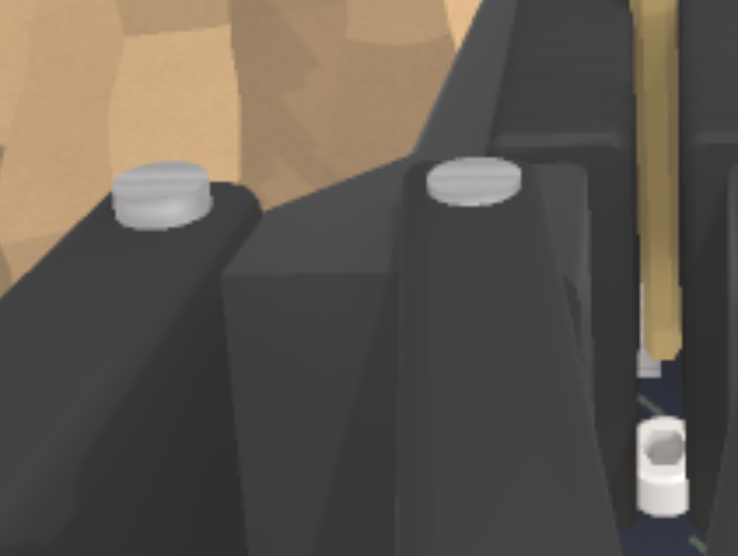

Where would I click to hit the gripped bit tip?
(662, 347)

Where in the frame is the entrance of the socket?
(664, 447)

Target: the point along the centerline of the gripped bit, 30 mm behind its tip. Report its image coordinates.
(655, 66)

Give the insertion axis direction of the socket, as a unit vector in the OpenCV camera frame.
[0.02, 0.77, 0.63]

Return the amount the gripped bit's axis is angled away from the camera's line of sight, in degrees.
38°

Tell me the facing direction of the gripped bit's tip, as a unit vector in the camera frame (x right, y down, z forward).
[0.02, 0.76, 0.65]

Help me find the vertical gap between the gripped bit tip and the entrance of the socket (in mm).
8.5 mm

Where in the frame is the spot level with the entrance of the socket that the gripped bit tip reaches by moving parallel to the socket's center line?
(663, 415)

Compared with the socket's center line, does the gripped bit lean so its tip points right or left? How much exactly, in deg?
0°

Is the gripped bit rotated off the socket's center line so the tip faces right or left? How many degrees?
0°

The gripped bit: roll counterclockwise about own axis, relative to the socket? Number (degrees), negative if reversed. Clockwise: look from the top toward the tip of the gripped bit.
+1

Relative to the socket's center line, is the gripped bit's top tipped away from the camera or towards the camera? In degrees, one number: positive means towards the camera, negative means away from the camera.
+1

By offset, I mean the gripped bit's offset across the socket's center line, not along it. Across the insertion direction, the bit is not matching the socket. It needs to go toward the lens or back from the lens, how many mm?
Toward the lens, 3.0 mm.
